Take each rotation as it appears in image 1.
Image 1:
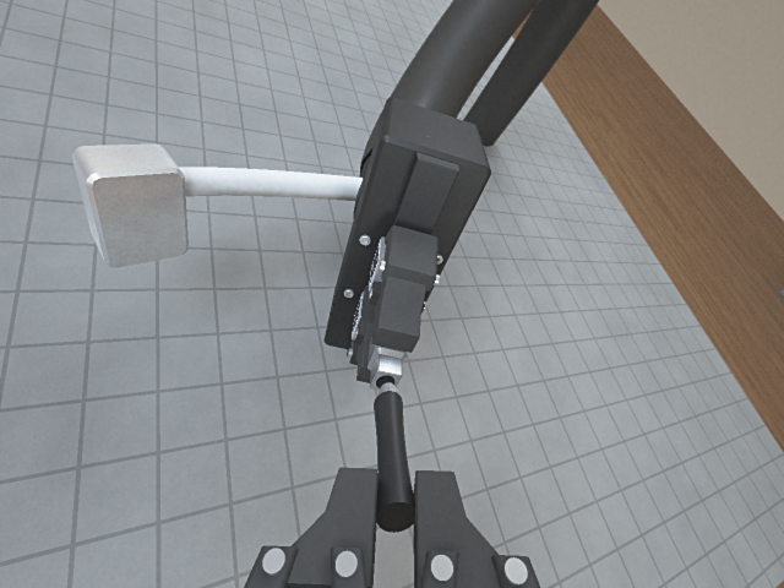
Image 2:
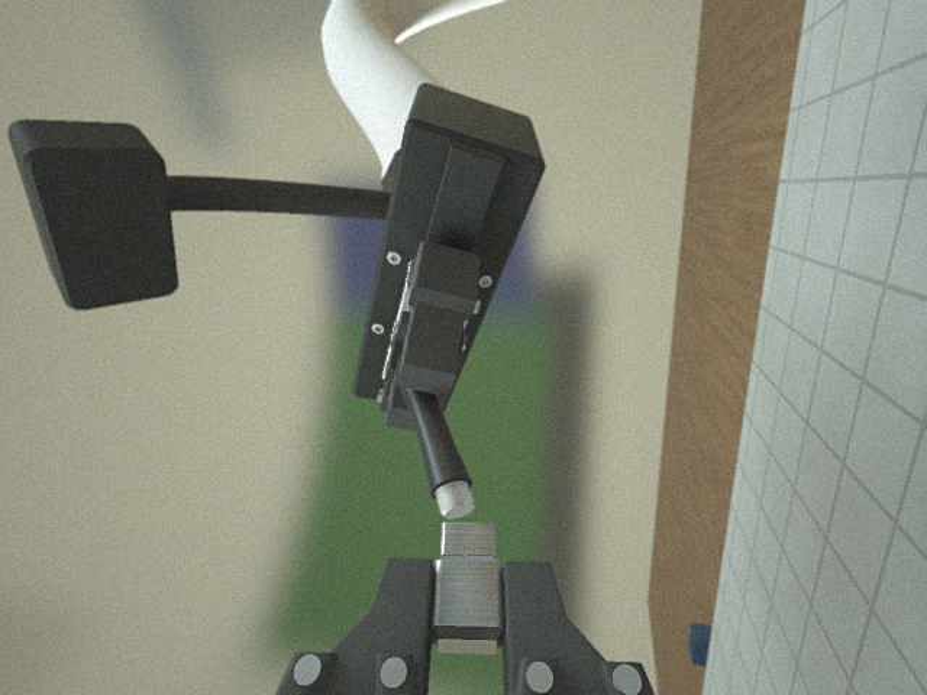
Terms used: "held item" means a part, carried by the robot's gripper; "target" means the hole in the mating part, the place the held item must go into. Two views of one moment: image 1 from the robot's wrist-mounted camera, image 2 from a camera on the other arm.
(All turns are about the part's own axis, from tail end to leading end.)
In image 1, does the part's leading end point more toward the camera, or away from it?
Away
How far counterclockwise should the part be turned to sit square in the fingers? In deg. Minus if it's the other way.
15
